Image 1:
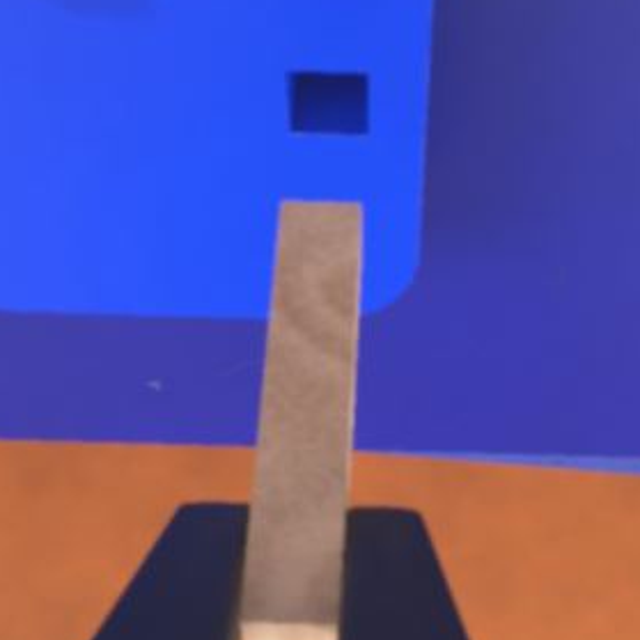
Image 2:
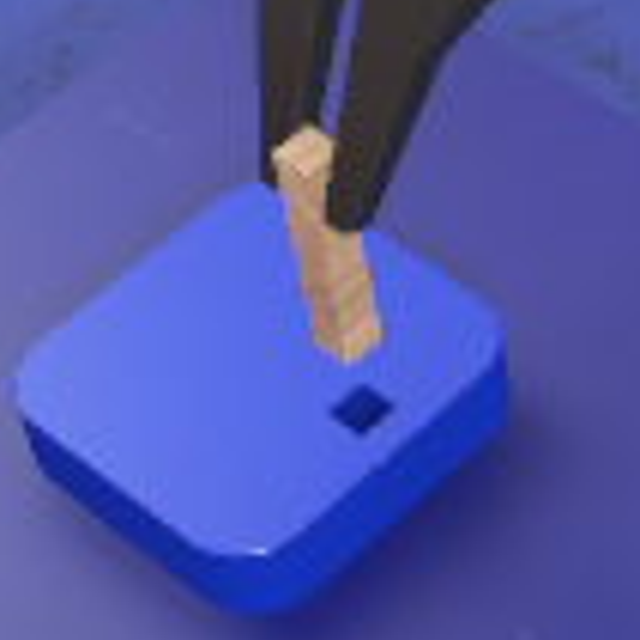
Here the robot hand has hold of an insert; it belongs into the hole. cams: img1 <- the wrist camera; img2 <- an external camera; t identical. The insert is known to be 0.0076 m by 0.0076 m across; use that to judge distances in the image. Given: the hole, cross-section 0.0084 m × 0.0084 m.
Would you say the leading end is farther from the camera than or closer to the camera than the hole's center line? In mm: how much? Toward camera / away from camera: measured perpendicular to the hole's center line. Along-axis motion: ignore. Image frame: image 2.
0.3 mm closer
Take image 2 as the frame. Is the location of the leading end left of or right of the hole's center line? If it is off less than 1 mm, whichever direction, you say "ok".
ok
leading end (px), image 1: (322, 229)
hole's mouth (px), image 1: (327, 104)
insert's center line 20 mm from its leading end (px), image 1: (309, 399)
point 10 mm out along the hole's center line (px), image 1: (322, 176)
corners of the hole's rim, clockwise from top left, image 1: (285, 71), (367, 74), (367, 136), (290, 134)
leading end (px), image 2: (348, 341)
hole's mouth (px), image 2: (361, 409)
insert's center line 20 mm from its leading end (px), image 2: (329, 256)
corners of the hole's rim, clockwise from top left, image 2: (326, 412), (362, 381), (397, 406), (361, 437)
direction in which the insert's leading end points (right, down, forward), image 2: [0.10, 0.69, 0.72]
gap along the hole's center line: 17.0 mm
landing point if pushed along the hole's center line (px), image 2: (363, 410)
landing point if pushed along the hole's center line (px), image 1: (330, 105)
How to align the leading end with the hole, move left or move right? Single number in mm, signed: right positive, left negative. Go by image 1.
-0.3
